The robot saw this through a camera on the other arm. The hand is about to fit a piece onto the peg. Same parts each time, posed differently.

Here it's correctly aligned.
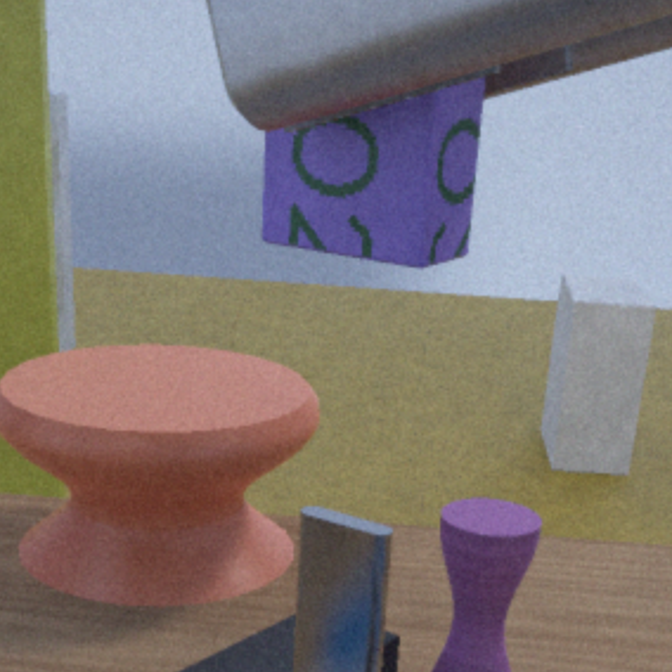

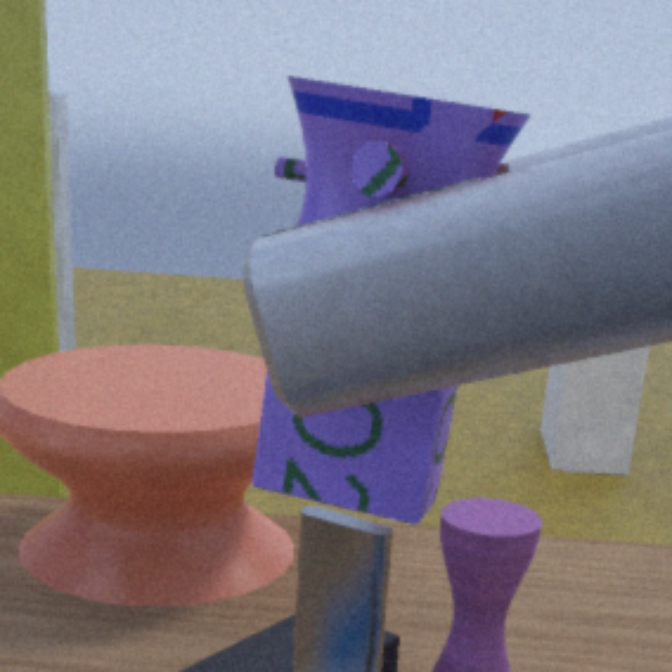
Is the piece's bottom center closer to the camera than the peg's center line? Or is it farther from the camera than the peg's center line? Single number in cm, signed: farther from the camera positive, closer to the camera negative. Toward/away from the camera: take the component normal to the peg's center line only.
0.01
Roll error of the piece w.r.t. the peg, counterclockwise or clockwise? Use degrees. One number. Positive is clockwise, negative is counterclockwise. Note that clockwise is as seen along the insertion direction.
-16
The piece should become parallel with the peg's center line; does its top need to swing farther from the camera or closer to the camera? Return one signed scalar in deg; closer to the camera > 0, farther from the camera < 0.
3
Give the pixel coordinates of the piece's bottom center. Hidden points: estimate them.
(345, 494)

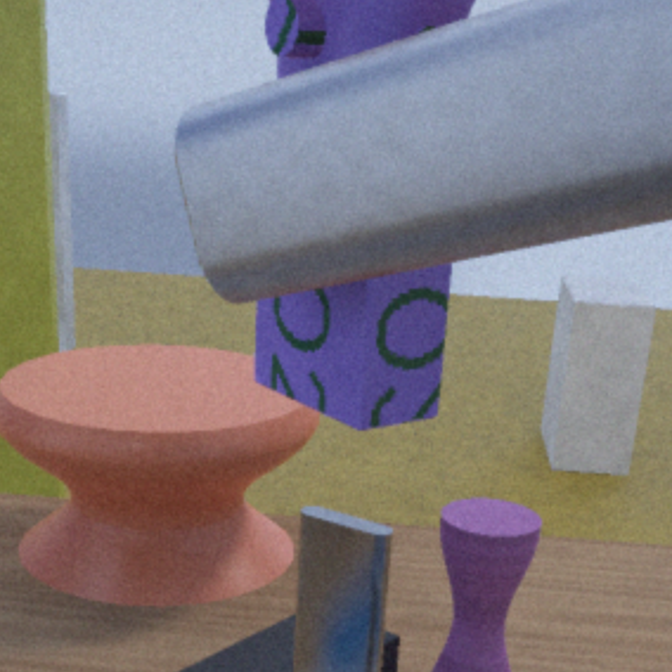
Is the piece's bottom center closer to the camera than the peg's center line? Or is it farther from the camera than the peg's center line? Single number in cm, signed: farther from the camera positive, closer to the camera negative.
-0.47
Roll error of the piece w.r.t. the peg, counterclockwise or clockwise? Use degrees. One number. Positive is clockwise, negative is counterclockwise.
22
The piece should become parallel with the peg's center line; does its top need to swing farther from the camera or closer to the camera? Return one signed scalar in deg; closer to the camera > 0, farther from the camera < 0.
0
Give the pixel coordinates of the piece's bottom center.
(343, 399)

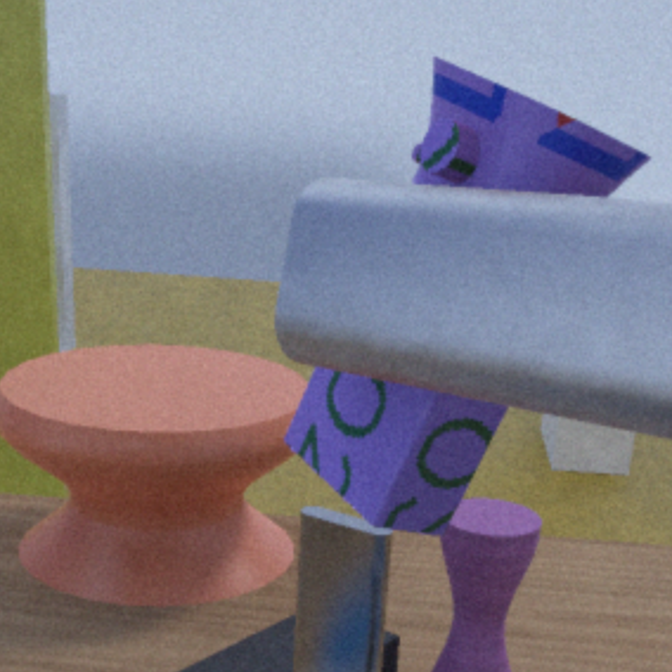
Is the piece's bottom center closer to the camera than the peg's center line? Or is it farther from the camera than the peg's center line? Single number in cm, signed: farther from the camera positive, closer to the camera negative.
-0.40
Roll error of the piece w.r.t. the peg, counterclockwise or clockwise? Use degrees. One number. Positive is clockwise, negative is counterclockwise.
25
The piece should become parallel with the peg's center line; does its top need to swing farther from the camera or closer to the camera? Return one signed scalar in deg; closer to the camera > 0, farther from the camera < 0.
2
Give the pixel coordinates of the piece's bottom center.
(360, 488)

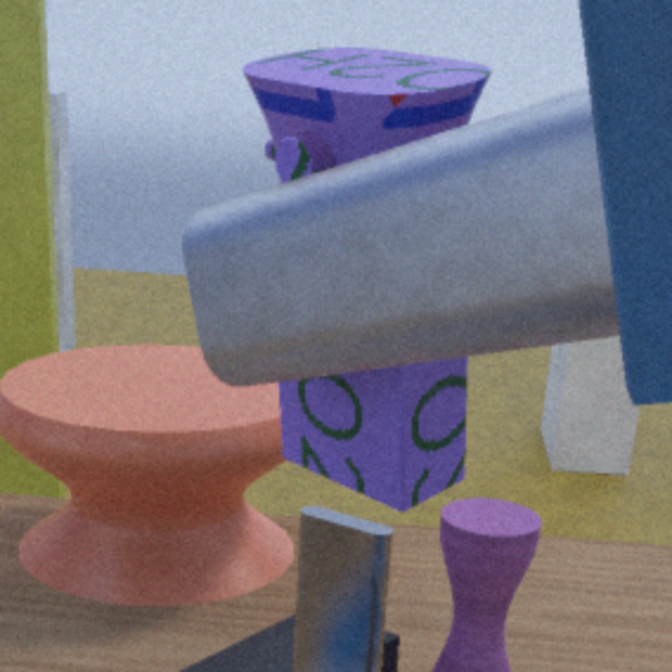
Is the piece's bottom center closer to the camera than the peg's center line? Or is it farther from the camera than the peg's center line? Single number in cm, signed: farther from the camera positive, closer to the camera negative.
0.13
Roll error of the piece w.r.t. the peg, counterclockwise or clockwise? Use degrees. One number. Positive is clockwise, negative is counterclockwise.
14
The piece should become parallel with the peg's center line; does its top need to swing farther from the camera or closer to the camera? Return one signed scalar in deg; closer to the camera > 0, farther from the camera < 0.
-8
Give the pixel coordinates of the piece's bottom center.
(372, 469)
